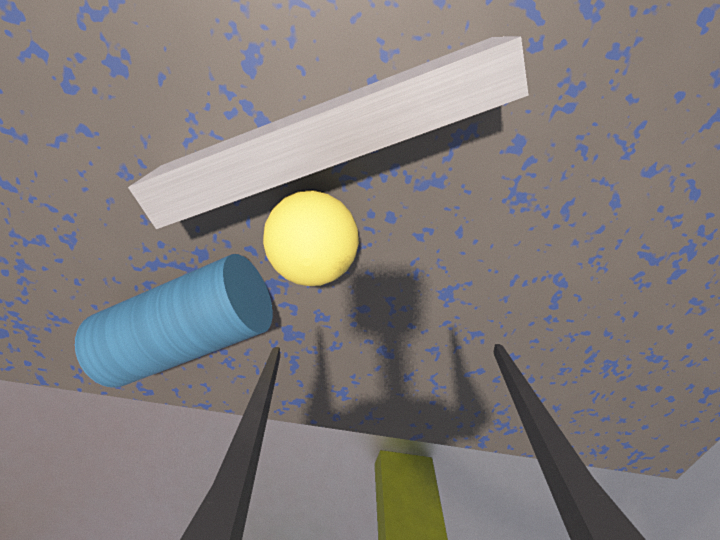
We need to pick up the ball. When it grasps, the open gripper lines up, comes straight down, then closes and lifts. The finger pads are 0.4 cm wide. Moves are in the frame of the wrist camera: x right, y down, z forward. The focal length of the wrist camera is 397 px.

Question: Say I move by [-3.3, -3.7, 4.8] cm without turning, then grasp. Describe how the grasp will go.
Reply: It's held firmly, and lifts cleanly.

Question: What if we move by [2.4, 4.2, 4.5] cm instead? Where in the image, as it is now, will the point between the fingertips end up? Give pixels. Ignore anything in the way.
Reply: [434, 424]

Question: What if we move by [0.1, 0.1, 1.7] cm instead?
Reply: [386, 343]

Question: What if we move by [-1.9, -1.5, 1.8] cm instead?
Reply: [332, 298]

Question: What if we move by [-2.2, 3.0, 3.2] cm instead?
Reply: [326, 407]

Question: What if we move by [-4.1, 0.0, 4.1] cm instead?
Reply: [283, 330]

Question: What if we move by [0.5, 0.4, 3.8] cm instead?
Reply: [393, 339]

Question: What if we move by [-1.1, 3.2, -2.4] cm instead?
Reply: [352, 491]
